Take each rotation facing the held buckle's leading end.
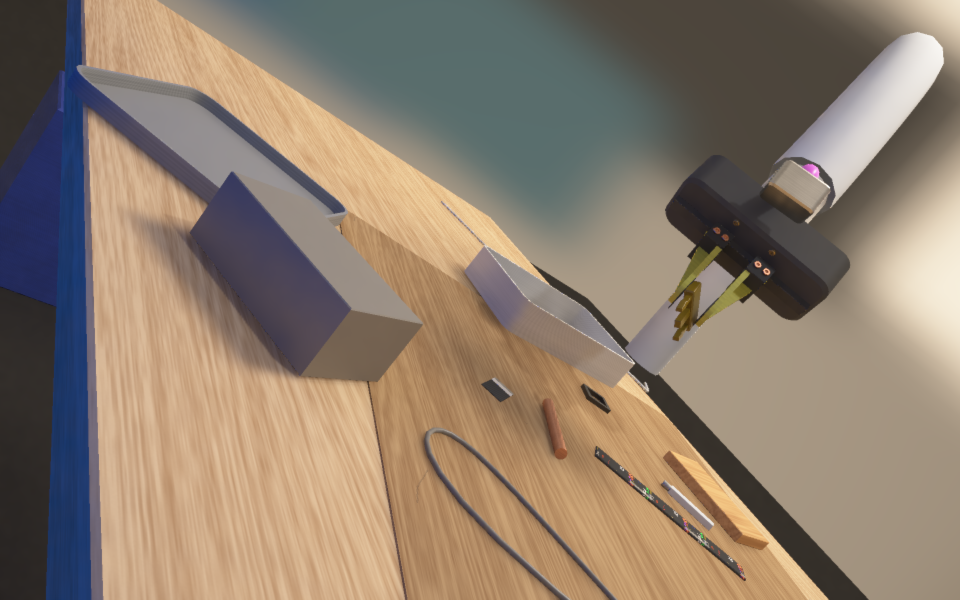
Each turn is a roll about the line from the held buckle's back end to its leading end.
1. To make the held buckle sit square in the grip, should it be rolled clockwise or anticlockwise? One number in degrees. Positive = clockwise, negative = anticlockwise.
+32
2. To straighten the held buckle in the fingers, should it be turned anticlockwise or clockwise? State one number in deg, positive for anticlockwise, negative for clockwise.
-32
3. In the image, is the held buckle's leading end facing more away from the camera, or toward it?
Toward
